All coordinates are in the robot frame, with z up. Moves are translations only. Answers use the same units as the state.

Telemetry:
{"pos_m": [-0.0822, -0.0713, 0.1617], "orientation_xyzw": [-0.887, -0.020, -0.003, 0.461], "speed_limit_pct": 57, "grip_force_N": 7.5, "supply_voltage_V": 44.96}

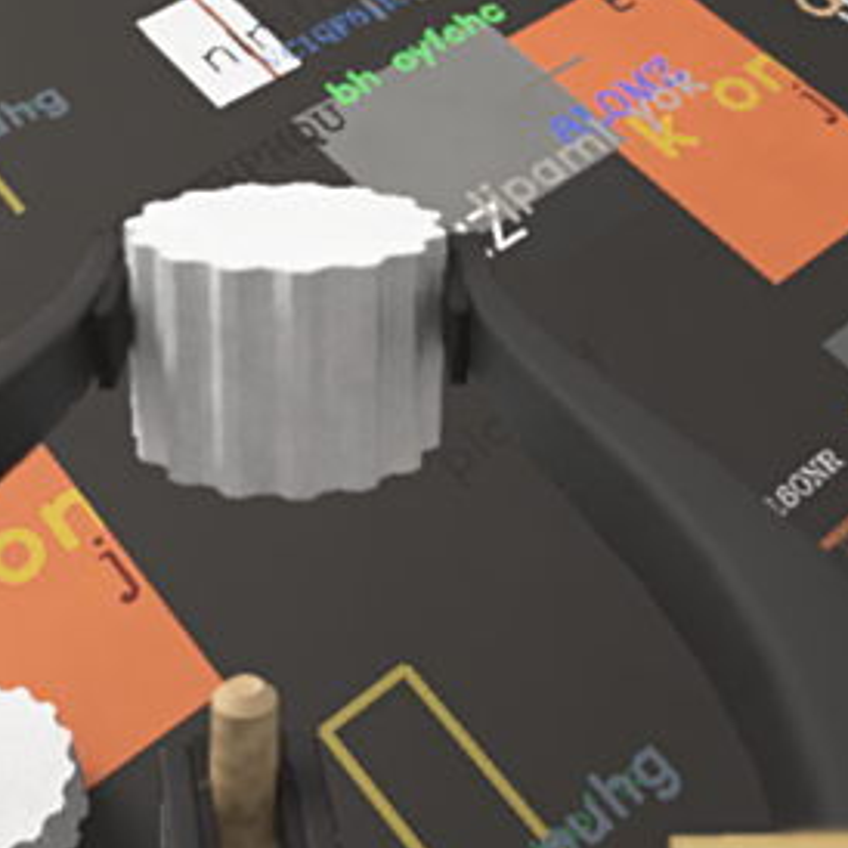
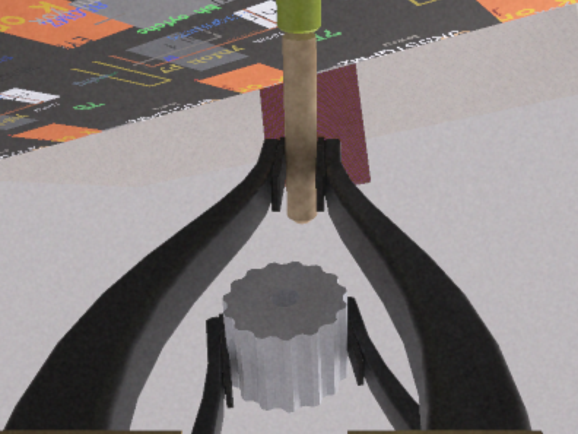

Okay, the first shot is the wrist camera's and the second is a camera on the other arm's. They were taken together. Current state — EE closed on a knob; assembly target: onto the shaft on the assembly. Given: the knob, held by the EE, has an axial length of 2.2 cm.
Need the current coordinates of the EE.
[-0.0822, -0.0713, 0.1617]

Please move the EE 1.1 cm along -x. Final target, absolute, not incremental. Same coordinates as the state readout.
[-0.0932, -0.0713, 0.1617]
